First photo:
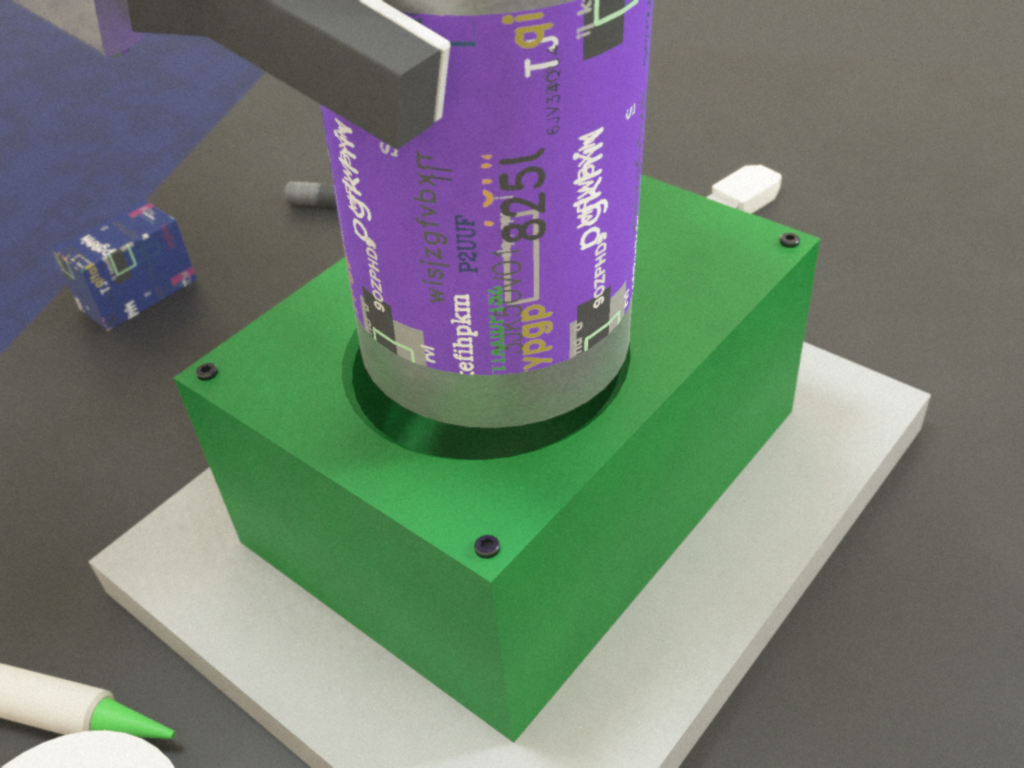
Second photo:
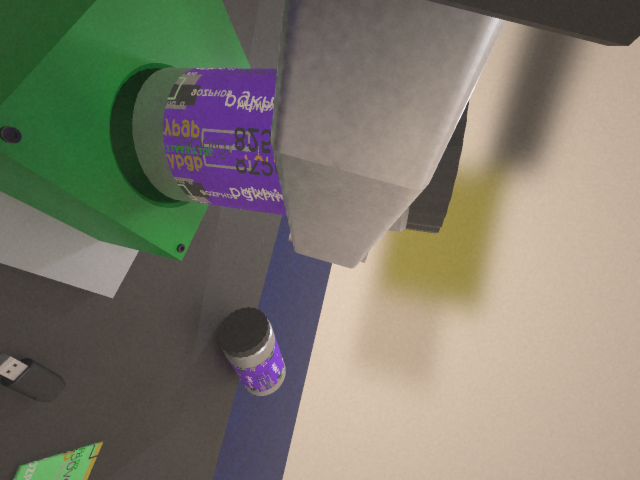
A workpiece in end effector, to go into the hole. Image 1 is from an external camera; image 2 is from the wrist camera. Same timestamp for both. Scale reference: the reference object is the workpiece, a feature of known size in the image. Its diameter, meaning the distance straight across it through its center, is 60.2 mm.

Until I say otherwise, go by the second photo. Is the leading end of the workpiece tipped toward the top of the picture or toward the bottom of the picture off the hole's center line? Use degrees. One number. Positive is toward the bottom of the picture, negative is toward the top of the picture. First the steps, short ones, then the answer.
Leading end at (182, 138)
50 mm back along its center line: (276, 146)
If it were straight, that would be at (274, 147)
The difference has a component of 1.7 px toward the top of the picture
At about 2.35 px/mm, that's 1.7 / 2.35 = 0.7 mm
Its tail end leans asin(0.7 / 50) = 1° that way, so its leading end points toward the bottom of the picture
Answer: 1

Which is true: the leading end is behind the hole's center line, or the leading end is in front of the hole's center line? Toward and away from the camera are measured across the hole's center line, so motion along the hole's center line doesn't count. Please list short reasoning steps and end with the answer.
The second photo: leading end at (182, 138), hole at (174, 140)
The first photo: leading end at (495, 339), hole at (485, 353)
Let g be the gap along the axis, d the offset away from the second photo's camera, and s the offset downward in the second photo
s ≈ -1.6 mm
In the second photo it looks 3.6 mm out along the axis: 0.72 g + 0.69 d = 3.6
In the first photo it looks 2.6 mm across the axis (right is positive): 0.99 d - 0.11 s = 2.6
Solving: g = 2.7 mm, d = 2.4 mm
Answer: Behind

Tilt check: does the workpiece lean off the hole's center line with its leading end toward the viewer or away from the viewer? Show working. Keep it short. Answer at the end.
If it were straight, the workpiece would be seen about 48° from end-on
It's seen about 50° from end-on
Its tail end leans 50 - 48 = 2° away from the viewer, so its leading end points toward the viewer
Answer: Toward
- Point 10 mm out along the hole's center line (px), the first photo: (481, 319)
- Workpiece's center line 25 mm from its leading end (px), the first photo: (490, 248)
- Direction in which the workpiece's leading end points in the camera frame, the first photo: [0.02, 0.73, 0.68]
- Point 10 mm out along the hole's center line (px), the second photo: (191, 142)
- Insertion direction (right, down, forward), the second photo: [-0.94, -0.18, 0.29]
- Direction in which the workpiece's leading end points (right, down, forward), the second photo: [-0.96, -0.15, 0.25]
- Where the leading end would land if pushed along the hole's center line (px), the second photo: (177, 137)
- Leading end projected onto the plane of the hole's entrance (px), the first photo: (496, 347)

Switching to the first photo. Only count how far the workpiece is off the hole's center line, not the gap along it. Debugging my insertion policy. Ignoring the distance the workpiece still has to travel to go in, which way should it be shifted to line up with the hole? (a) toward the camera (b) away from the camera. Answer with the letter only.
a

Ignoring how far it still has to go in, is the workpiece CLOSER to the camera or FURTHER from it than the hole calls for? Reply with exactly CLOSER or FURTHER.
FURTHER
